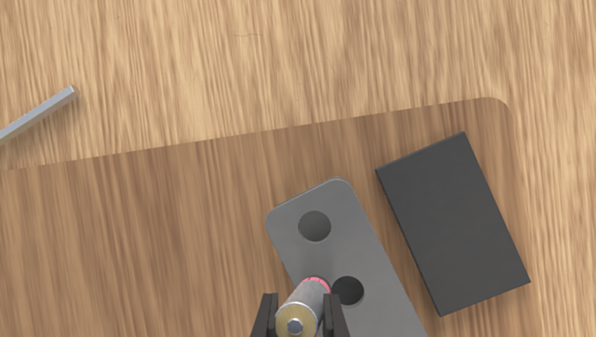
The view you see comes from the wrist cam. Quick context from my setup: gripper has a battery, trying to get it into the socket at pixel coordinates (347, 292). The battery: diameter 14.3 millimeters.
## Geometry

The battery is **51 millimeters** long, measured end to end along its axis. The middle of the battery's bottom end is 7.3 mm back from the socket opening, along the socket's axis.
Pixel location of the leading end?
(315, 291)
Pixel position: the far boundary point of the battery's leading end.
(314, 308)
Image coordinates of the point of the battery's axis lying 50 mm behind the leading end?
(295, 325)
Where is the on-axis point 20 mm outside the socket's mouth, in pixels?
(348, 308)
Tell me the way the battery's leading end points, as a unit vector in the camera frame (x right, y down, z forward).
[0.17, 0.07, 0.98]
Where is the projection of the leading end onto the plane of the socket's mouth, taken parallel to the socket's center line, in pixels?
(316, 286)
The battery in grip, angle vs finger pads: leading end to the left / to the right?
Right
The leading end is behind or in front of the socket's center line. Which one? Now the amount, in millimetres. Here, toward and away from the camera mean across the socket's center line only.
In front, 1.9 mm
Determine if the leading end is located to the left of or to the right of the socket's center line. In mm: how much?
Left, 14.1 mm
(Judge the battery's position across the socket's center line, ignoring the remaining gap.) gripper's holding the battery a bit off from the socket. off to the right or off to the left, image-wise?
to the left
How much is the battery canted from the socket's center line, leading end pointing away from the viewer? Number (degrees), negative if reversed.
6
